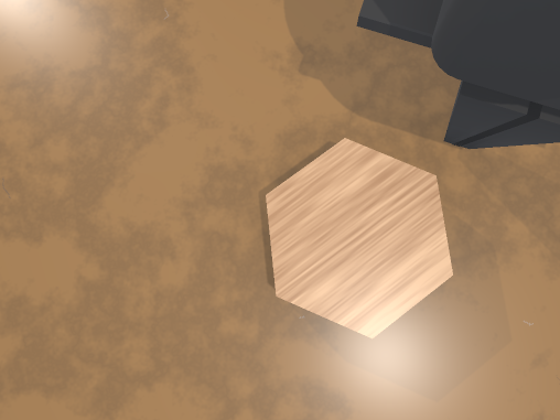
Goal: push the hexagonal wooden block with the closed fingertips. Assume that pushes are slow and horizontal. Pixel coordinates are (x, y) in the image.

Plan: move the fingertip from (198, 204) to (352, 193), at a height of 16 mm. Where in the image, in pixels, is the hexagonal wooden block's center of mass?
(354, 237)

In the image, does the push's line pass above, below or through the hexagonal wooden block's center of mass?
Above it

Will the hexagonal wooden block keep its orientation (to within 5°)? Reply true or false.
false
